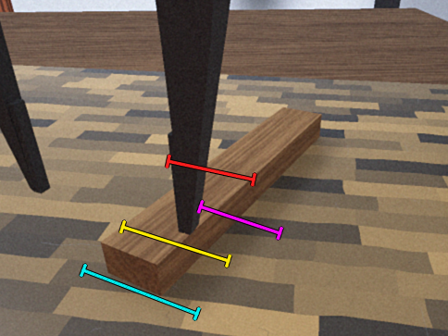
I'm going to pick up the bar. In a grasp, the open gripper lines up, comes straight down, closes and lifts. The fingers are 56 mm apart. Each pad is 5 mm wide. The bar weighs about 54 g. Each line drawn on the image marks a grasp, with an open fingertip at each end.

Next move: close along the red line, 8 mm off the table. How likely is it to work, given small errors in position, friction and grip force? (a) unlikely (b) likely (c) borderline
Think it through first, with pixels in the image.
Open fingertips: [168, 161] and [253, 179]
Way in: a finger hits the bar at [258, 164].
Answer: a
